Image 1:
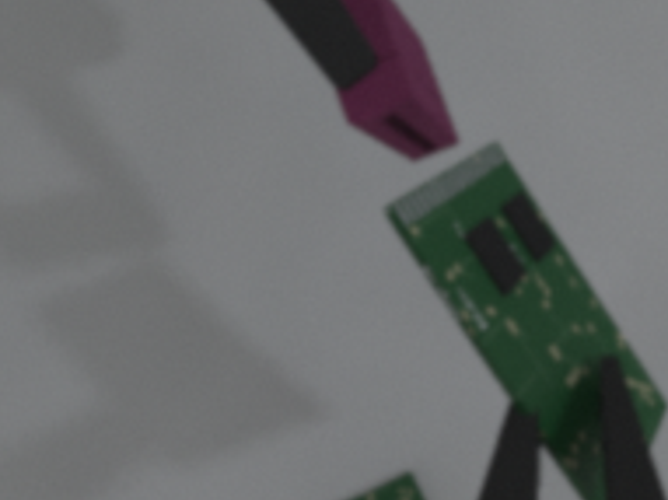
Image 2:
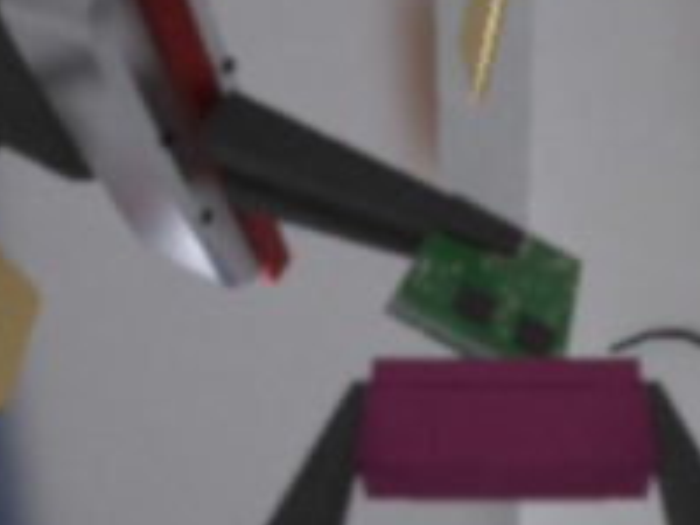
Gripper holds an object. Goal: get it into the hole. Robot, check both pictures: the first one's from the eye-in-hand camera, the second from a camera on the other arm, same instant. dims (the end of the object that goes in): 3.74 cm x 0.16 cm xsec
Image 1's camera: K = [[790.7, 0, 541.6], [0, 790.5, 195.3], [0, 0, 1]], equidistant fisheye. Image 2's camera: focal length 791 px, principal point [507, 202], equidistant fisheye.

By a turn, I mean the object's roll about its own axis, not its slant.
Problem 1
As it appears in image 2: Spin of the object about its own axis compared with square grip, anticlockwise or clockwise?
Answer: Clockwise
